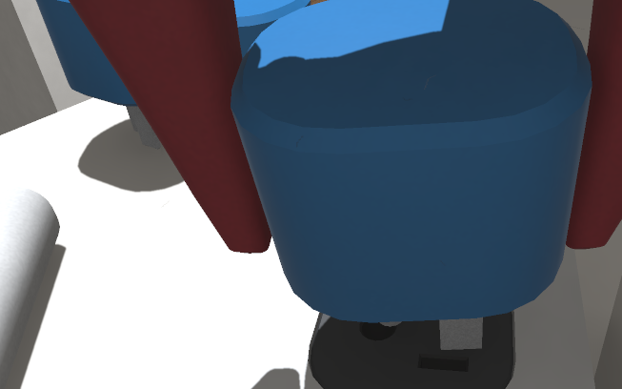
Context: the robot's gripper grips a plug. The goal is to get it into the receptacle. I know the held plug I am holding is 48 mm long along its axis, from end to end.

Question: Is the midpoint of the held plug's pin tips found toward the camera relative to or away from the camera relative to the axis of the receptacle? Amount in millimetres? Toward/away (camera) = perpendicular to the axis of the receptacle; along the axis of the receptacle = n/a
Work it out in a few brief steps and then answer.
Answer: Tip at (427, 314), receptacle at (414, 328)
Gap along the axis ≈ 0.8 mm
Pushed straight in, it lands at (427, 318)
Its miss has a component of 10.5 px away from the camera
Scale that way ≈ 4.61 px/mm
Offset = 10.5 / 4.61 = 2.3 mm
Answer: away, 2.3 mm
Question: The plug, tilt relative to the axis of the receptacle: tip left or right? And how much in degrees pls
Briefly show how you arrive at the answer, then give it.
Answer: Tip at (427, 314)
30 mm back along its center line: (416, 174)
If it were straight, that would be at (427, 158)
The difference has a component of 10.6 px left
At about 7.66 px/mm, that's 10.6 / 7.66 = 1.4 mm
Its top leans asin(1.4 / 30) = 3° that way, so its tip points right
Answer: right, 3°
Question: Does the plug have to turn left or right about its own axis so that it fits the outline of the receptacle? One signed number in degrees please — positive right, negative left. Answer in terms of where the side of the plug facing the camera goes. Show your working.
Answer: Across its tip, its midline runs from (376, 316) to (477, 312)
Matched to the receptacle, that would run from (377, 312) to (477, 317)
So it's rolled about 6° right
Answer: -6
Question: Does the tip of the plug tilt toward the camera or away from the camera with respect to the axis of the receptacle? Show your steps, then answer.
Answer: Tip at (427, 314)
30 mm back along its center line: (416, 174)
If it were straight, that would be at (427, 158)
The difference has a component of 14.6 px toward the camera
At about 4.21 px/mm, that's 14.6 / 4.21 = 3.5 mm
Its top leans asin(3.5 / 30) = 7° that way, so its tip points away from the camera
Answer: away
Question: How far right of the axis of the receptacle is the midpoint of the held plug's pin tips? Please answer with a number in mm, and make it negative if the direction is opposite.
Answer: 2.1
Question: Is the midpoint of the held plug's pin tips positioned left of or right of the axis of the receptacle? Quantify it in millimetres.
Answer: right, 2.1 mm
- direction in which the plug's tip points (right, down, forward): [0.07, 0.70, 0.71]
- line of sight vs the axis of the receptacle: 42°
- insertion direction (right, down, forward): [0.02, 0.78, 0.63]
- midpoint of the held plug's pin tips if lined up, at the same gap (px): (414, 325)
